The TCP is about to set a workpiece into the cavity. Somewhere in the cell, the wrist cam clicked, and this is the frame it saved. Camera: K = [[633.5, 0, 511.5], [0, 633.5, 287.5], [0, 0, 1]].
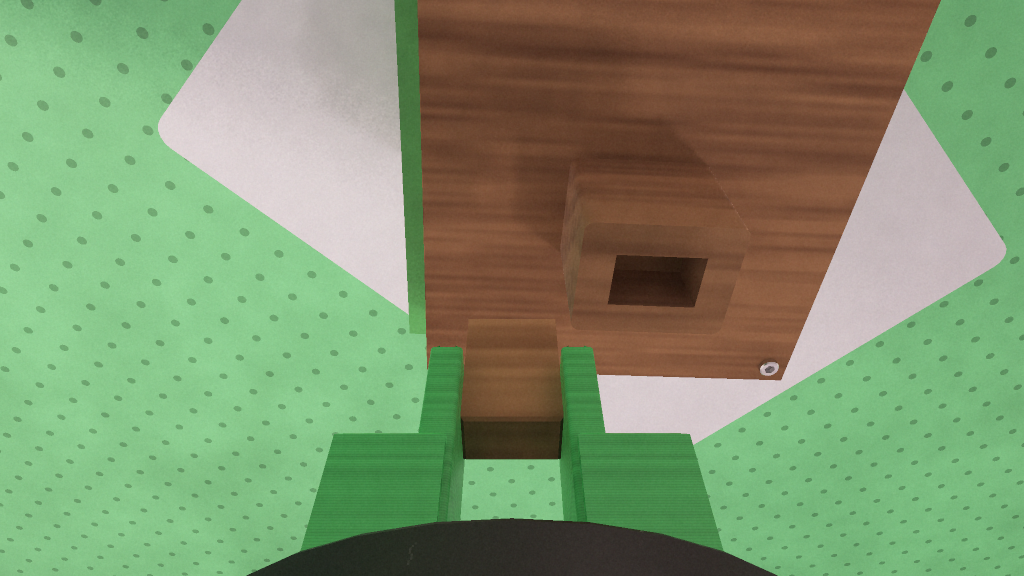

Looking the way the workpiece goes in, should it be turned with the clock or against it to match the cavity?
With it
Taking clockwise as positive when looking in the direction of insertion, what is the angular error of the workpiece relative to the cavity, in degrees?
-3°
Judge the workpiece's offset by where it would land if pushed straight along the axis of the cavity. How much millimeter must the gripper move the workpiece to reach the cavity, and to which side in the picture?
29 mm to the right
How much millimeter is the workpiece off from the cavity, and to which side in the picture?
29 mm to the left
